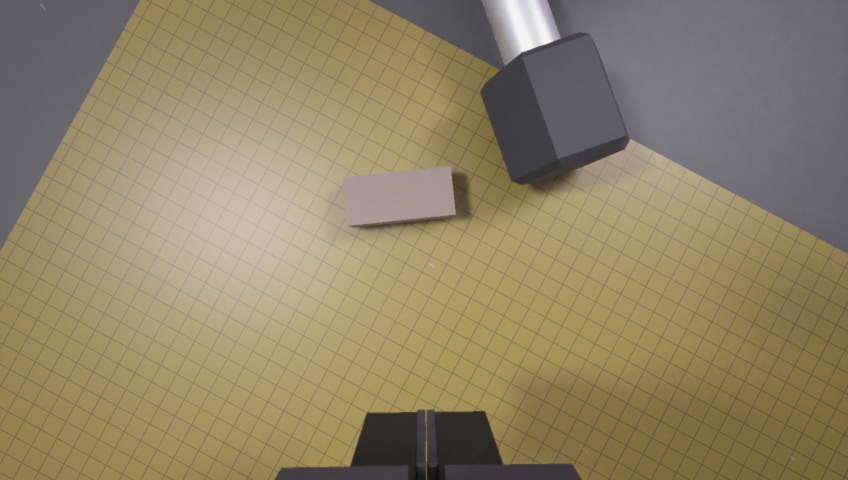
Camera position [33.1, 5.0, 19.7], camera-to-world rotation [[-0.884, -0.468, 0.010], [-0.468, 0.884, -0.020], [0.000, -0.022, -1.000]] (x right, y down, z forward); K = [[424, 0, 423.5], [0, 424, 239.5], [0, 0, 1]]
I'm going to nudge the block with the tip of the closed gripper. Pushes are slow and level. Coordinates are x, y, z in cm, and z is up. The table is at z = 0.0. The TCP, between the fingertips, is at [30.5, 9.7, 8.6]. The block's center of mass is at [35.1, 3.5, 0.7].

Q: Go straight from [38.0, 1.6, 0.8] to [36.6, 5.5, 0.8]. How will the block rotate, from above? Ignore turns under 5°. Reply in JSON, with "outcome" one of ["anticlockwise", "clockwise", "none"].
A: {"outcome": "anticlockwise"}
